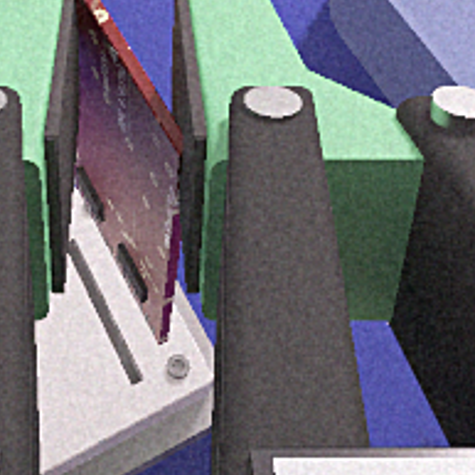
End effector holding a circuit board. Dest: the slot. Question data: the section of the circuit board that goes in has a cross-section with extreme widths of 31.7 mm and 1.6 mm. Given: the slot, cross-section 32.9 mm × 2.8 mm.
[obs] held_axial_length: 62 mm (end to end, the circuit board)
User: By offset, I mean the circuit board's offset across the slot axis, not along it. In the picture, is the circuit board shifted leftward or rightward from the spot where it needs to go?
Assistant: It's shifted rightward.

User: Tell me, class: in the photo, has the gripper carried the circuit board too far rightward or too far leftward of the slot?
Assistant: It has carried it too far rightward.

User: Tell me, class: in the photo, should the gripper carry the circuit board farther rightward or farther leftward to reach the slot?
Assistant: It should carry it farther leftward.

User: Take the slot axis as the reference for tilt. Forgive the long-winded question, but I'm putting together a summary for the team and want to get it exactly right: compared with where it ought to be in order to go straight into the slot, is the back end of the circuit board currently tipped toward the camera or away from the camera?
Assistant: Away

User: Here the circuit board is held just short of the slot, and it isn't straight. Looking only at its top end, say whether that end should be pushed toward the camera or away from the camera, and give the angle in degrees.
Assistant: Toward the camera, 2°

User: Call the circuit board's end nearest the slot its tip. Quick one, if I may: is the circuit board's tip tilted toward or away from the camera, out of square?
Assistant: Toward

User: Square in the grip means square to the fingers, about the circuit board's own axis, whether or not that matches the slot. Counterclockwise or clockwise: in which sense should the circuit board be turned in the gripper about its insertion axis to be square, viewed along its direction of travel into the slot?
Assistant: Clockwise

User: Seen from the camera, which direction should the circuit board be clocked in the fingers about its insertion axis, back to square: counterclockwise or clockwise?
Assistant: clockwise

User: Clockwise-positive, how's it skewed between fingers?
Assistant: -27°

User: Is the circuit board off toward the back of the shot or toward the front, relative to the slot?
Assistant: Toward the front
